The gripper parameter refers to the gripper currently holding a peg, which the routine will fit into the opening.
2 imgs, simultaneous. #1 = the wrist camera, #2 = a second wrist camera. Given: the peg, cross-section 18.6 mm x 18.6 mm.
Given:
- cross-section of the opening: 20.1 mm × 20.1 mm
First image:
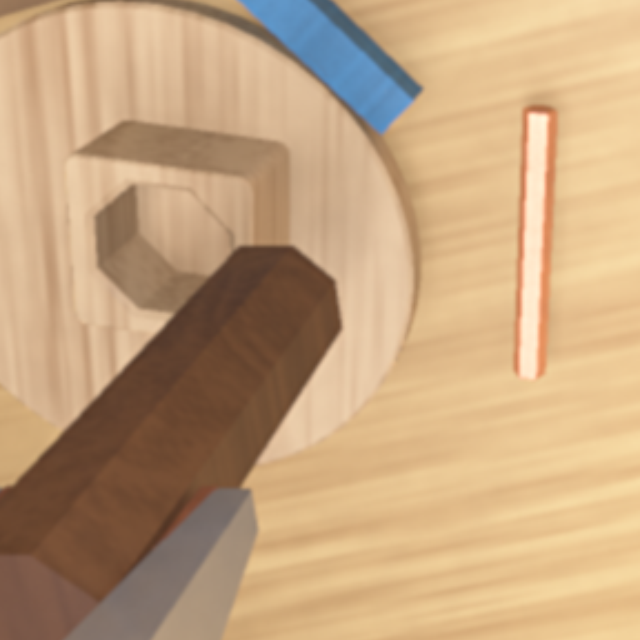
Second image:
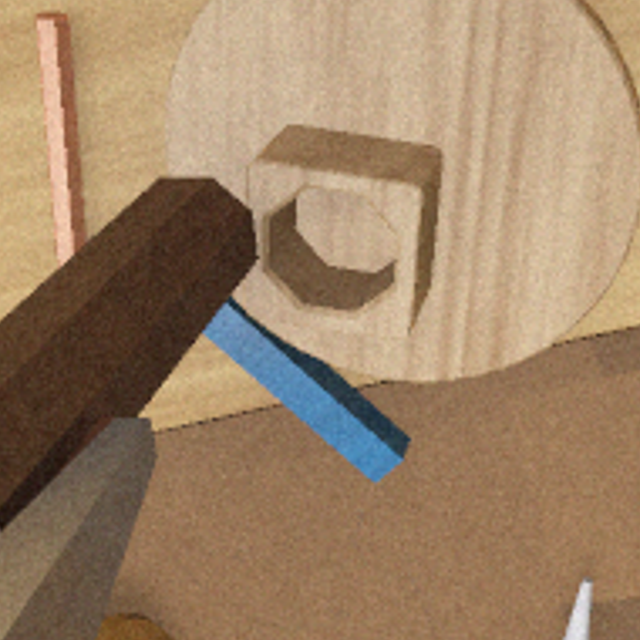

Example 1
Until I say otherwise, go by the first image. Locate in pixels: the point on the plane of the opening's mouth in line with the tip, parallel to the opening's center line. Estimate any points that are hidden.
(289, 287)
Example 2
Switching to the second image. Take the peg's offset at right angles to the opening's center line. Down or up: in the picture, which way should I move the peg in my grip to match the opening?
down
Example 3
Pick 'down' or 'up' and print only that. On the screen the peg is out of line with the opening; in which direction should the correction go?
down
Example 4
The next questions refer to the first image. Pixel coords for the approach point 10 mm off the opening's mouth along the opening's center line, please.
(134, 278)
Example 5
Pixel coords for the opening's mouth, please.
(160, 253)
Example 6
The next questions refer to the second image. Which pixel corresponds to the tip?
(195, 234)
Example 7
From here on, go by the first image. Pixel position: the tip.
(276, 305)
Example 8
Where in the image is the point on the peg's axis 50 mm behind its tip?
(144, 473)
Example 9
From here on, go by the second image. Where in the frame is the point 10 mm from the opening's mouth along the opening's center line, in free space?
(314, 278)
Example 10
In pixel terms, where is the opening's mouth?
(330, 253)
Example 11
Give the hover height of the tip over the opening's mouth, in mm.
7 mm
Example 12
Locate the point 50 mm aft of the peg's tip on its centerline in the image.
(51, 390)
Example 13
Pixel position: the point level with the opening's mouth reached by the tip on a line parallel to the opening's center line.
(209, 218)
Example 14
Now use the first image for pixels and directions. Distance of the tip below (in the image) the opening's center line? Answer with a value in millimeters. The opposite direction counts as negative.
+5
